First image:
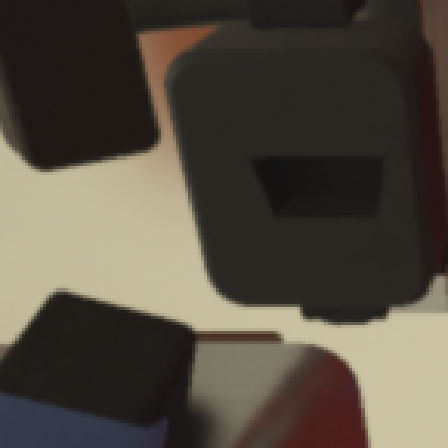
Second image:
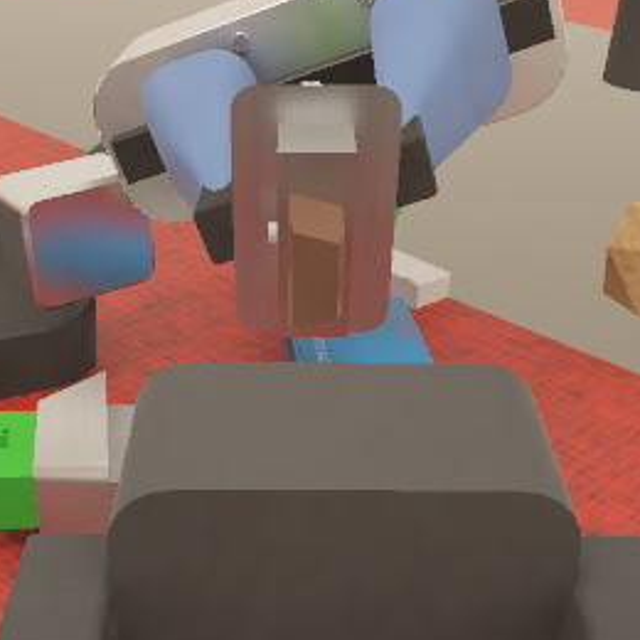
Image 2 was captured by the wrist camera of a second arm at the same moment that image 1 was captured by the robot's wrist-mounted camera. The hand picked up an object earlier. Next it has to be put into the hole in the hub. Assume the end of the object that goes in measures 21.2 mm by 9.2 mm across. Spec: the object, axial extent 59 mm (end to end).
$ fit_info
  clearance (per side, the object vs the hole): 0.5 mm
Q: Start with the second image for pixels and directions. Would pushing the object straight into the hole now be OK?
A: Yes. It's lined up and straight, so push it straight in.
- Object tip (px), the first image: (209, 361)
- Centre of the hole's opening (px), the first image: (321, 188)
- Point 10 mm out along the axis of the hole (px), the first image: (307, 208)
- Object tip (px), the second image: (315, 281)
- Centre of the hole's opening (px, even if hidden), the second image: (327, 522)
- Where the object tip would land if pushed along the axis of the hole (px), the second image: (327, 523)
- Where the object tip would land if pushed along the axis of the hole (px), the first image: (323, 187)
